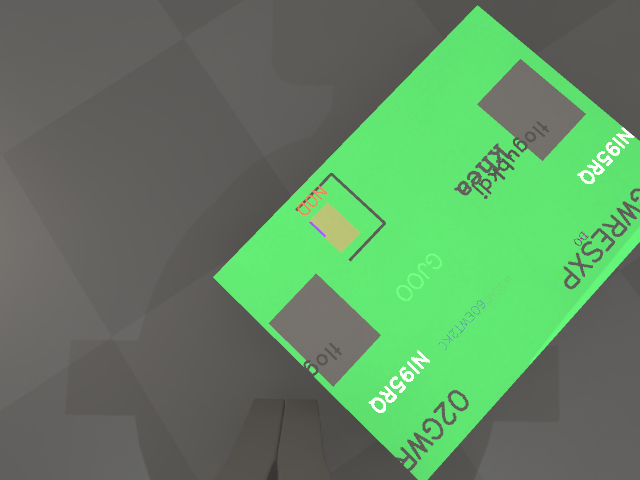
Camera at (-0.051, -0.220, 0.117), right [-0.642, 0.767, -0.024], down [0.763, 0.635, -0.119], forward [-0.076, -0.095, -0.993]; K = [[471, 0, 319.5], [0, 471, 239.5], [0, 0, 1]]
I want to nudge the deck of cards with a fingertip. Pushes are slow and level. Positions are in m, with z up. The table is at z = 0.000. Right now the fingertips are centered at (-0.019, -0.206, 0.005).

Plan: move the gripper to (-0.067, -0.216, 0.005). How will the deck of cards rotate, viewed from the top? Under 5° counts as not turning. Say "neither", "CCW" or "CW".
CW
